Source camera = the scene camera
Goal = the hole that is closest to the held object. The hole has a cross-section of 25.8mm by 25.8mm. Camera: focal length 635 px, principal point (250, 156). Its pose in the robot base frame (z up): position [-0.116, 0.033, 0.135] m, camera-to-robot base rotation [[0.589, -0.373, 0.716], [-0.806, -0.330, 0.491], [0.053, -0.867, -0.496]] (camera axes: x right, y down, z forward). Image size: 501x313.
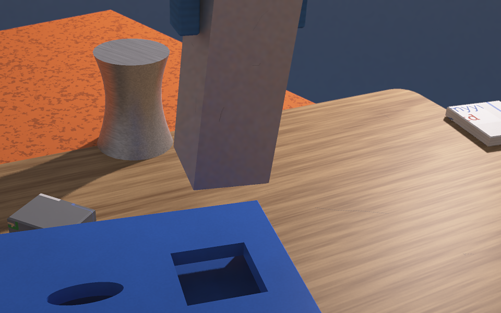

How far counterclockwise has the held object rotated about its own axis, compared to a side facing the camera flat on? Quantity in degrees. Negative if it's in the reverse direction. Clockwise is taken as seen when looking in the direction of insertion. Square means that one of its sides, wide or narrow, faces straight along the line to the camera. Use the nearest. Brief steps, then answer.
Across its leading end, its midline runs from (184, 168) to (253, 163)
Square to the camera, that would run from (183, 161) to (255, 170)
So it's rolled about 22° counterclockwise
=> 22

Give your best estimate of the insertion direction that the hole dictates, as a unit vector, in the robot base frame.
[0.00, 0.00, -1.00]

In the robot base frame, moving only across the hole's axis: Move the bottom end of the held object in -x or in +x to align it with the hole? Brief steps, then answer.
Move right ≈ 0.5 mm, along [0.61, -0.79, 0.00]
Move away from the camera ≈ -2.2 mm, along [0.79, 0.61, 0.00]
x: 0.5 × 0.61 + -2.2 × 0.79 = -1.4 mm
=> -x

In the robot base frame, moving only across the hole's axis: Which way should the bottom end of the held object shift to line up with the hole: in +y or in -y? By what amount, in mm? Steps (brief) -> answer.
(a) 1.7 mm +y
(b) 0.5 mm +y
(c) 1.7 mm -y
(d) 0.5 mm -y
Move right ≈ 0.5 mm, along [0.61, -0.79, 0.00]
Move away from the camera ≈ -2.2 mm, along [0.79, 0.61, 0.00]
y: 0.5 × -0.79 + -2.2 × 0.61 = -1.7 mm
=> c

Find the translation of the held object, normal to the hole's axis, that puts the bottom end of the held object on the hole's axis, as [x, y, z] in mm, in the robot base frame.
[-1.4, -1.7, 0.0]

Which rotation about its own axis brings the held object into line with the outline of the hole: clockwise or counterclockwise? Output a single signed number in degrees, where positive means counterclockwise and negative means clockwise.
-2

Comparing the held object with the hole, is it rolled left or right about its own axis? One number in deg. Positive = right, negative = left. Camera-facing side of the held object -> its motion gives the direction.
2

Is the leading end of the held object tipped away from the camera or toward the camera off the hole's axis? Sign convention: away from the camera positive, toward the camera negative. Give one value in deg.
3

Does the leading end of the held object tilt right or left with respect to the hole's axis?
left

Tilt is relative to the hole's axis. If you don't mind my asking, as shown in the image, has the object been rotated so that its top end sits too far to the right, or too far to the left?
Its top end sits 5° too far to the right.

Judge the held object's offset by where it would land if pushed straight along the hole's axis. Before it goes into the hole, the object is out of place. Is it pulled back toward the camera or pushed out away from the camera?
Pushed out

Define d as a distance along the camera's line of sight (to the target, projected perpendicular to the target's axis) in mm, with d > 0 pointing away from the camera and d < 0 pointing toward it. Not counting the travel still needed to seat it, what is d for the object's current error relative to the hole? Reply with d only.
2.2

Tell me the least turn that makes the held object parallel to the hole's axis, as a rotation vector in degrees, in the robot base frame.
[-5, -1, 0]

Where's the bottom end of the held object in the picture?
(219, 165)

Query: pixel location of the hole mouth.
(217, 271)

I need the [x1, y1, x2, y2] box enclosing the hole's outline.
[170, 242, 268, 305]

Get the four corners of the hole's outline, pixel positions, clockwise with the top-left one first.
(170, 253), (244, 242), (268, 291), (187, 305)

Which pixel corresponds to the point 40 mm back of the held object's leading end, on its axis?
(236, 39)

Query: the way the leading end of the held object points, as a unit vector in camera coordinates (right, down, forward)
[-0.14, 0.84, 0.53]

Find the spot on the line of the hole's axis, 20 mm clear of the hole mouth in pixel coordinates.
(219, 221)

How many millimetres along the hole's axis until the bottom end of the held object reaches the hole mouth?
38.6 mm

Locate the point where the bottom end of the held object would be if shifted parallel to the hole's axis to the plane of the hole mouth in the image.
(216, 267)

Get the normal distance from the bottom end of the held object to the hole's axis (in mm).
2.3 mm
